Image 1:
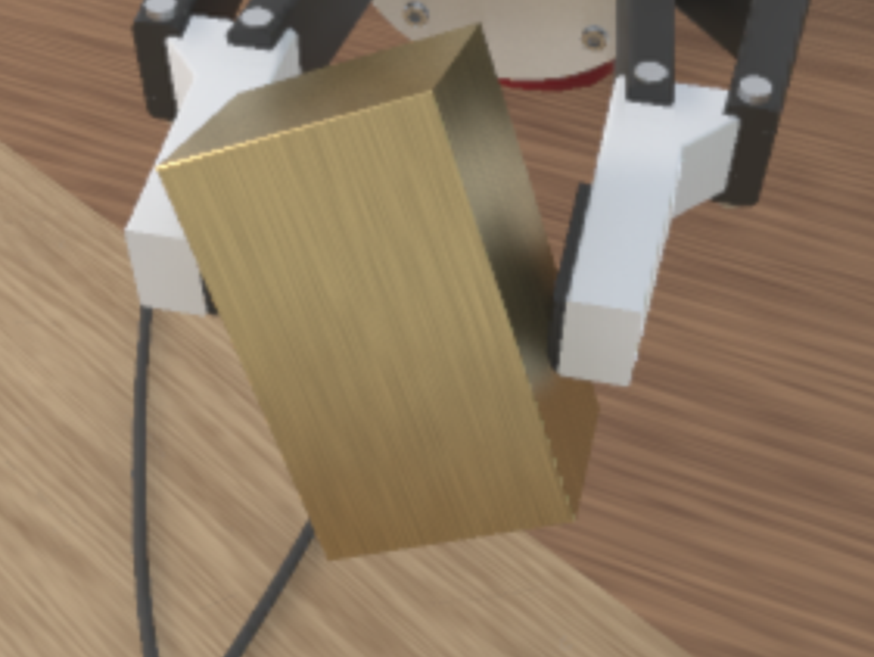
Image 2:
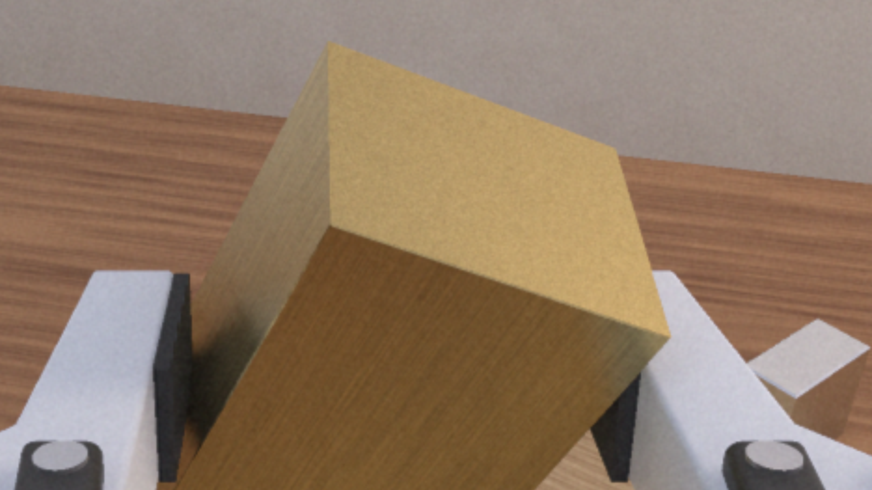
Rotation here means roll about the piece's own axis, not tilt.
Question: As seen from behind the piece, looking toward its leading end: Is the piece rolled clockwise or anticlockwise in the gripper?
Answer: Clockwise

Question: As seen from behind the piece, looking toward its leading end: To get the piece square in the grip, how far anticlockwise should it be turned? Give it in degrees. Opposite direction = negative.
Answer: 23

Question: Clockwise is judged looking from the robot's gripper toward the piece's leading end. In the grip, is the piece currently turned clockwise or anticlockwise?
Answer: Clockwise

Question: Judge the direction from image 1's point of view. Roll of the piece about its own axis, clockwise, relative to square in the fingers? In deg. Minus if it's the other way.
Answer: -23

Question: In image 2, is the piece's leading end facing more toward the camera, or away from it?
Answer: Away

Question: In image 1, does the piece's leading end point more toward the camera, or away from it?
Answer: Toward
